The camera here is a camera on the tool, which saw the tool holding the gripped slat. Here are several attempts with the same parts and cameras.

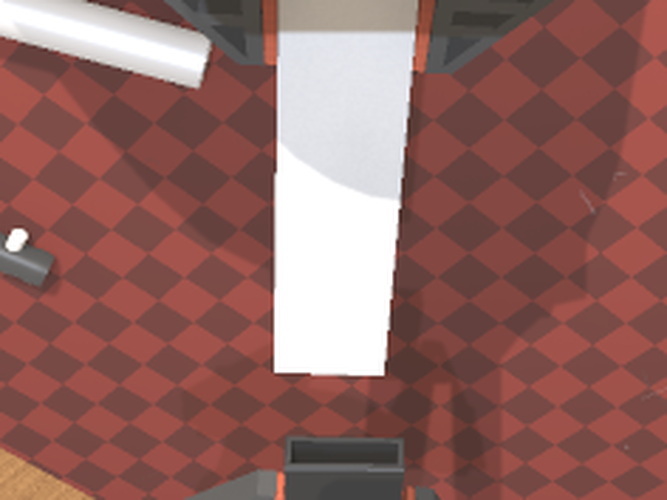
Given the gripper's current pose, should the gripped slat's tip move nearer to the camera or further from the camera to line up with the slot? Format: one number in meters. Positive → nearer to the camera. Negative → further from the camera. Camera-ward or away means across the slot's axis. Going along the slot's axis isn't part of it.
0.0011

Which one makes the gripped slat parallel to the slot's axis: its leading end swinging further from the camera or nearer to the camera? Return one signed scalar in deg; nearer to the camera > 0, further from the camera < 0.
-10.5

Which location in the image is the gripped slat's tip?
(329, 368)

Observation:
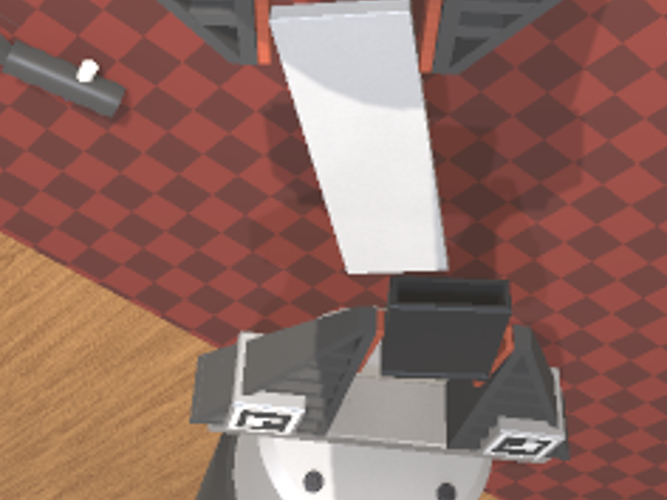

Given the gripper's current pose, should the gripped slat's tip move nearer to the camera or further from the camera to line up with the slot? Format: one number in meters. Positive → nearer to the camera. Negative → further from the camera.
0.0025

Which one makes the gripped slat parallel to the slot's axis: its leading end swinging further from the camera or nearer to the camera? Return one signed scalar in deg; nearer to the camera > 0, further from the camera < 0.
2.2

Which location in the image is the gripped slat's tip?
(397, 265)

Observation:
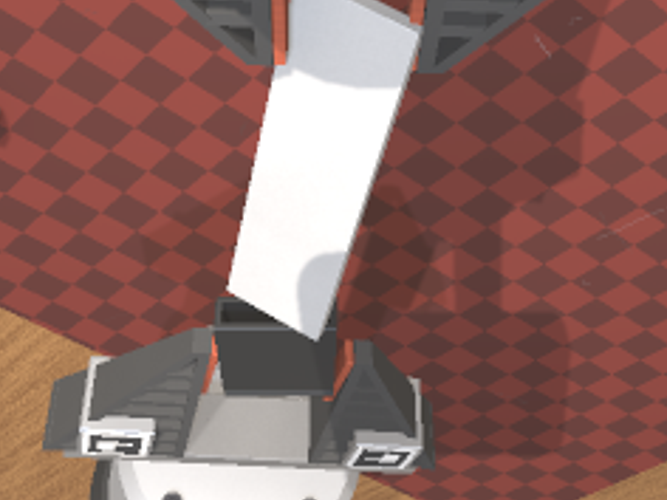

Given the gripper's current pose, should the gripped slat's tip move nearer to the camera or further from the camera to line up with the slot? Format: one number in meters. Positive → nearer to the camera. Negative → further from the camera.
-0.0028

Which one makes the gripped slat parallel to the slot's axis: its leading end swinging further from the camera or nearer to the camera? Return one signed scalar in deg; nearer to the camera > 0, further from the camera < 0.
-7.9

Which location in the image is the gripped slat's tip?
(275, 311)

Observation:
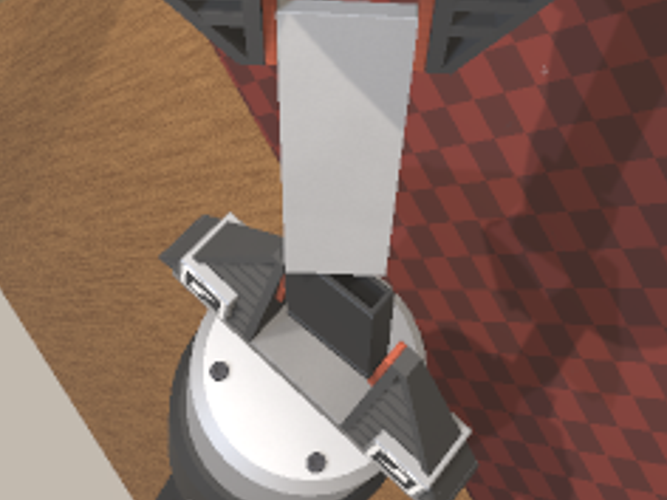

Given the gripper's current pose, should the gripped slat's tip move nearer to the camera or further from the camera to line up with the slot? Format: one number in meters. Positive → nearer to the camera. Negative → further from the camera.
-0.0005

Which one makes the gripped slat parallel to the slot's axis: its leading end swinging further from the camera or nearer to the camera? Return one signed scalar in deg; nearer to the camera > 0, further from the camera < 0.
-2.2

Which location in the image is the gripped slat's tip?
(335, 267)

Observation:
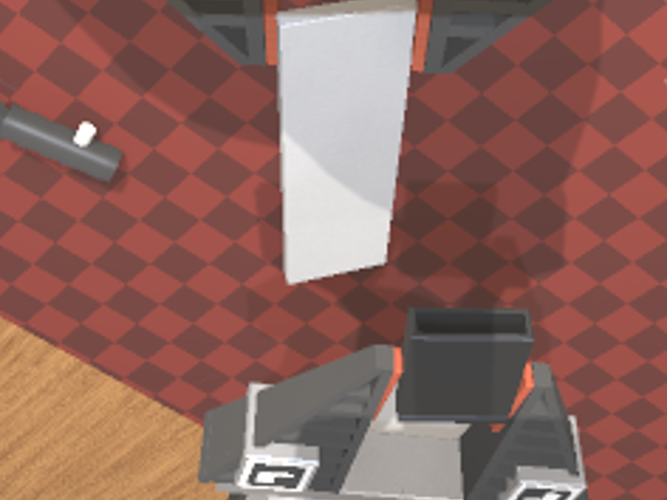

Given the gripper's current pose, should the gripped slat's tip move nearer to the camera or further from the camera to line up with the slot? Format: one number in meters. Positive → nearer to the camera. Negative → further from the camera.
0.0066

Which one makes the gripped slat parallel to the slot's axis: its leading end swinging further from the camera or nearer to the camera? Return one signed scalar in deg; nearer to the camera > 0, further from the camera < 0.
5.9

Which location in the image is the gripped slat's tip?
(335, 267)

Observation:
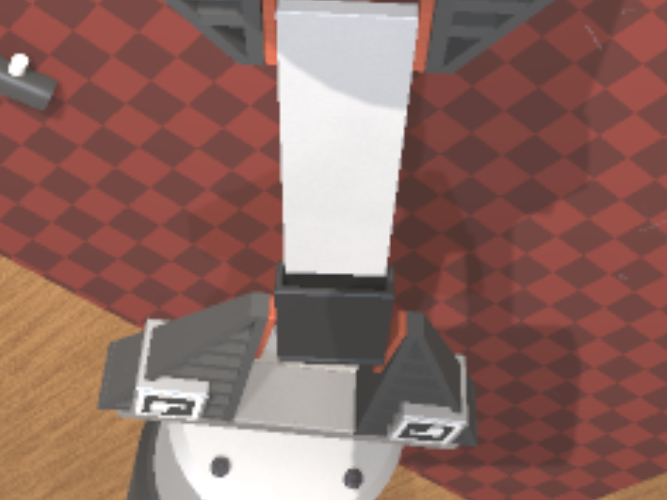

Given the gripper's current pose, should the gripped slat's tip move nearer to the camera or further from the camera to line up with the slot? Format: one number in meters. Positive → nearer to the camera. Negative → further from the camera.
0.0000

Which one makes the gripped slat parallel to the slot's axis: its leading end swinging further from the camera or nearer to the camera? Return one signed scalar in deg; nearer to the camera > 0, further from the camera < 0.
0.0

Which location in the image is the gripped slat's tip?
(335, 267)

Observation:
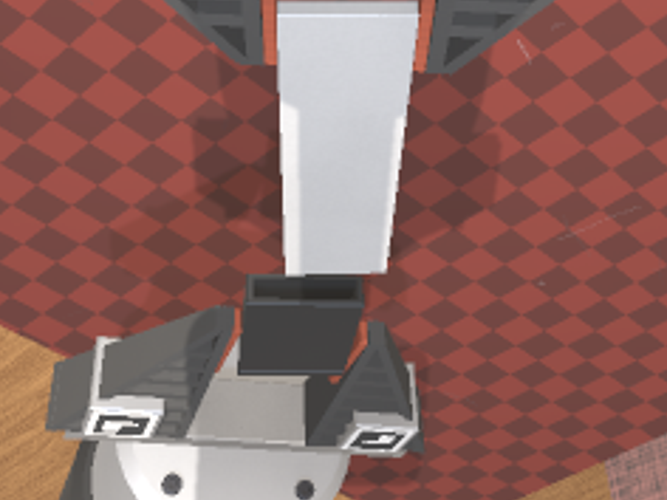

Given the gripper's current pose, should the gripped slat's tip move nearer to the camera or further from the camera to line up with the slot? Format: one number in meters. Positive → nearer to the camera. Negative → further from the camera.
0.0012

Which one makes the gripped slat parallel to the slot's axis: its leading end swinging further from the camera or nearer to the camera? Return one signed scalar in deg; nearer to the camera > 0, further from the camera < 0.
2.3

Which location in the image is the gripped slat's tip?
(335, 267)
